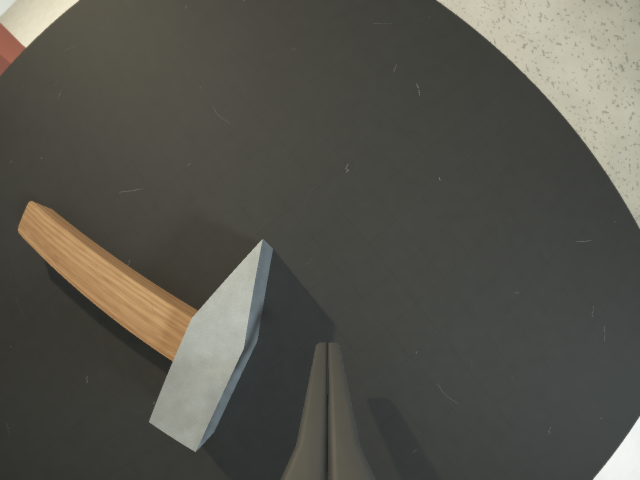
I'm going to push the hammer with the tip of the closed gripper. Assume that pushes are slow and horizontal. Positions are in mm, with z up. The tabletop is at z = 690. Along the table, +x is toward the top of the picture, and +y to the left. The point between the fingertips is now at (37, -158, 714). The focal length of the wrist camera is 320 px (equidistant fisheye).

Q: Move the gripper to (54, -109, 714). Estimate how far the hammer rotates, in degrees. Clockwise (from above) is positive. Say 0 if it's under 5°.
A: -17

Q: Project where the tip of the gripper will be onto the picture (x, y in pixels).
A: (225, 309)

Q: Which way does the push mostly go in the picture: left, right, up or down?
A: left

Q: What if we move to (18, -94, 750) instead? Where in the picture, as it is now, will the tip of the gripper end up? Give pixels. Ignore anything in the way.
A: (165, 395)

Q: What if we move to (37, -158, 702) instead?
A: (327, 342)
